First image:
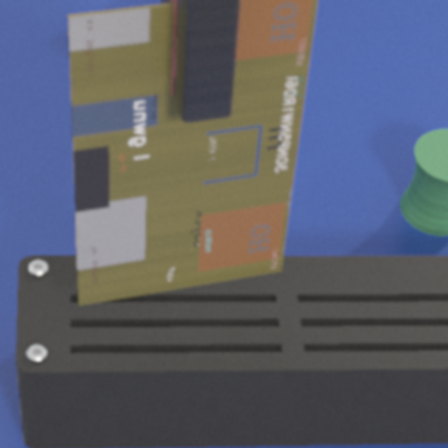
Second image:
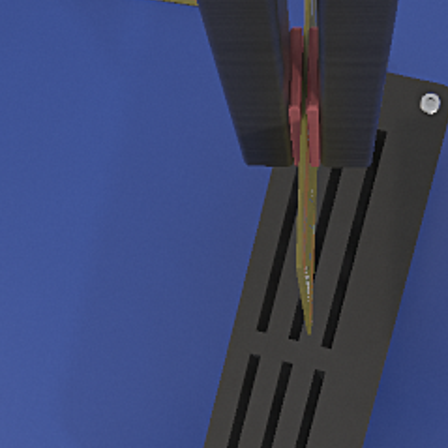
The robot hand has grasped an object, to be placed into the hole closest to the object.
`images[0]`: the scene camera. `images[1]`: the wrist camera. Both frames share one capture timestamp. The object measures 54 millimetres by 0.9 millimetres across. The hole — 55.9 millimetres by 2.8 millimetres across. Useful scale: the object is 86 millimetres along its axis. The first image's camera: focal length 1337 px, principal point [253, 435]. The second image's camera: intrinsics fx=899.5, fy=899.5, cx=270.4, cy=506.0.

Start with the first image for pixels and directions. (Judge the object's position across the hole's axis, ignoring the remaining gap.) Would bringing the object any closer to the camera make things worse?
Yes
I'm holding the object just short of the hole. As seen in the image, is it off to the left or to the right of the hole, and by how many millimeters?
To the right, 1 mm
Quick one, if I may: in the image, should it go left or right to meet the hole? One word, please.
left
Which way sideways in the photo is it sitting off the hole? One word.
right
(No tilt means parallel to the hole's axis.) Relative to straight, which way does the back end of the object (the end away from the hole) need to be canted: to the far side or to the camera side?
Camera side
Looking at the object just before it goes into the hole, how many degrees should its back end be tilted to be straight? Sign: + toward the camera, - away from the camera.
+2°
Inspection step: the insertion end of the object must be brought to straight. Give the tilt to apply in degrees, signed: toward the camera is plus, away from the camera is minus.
-2°
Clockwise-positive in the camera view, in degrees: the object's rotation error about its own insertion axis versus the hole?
-12°
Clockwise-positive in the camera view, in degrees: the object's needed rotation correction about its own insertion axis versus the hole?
12°
